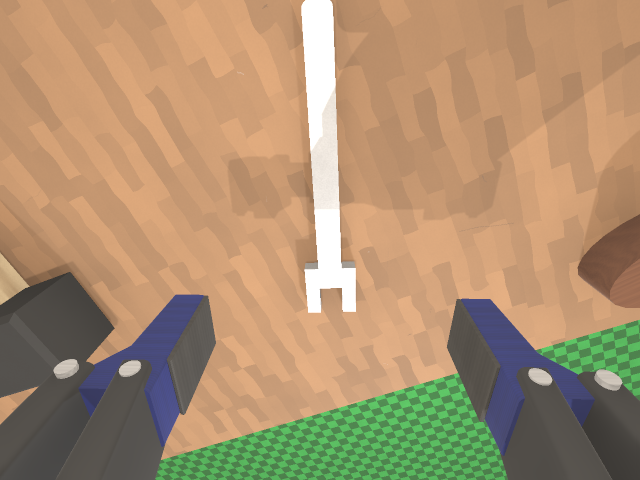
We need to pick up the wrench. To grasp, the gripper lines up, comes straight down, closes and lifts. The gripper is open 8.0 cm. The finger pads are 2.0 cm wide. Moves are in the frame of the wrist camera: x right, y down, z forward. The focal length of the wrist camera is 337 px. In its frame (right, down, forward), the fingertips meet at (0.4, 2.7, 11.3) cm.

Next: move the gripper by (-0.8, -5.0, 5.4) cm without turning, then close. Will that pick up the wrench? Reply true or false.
false

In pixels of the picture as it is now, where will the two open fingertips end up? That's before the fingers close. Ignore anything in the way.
(230, 194) and (392, 195)

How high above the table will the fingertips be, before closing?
1.8 cm
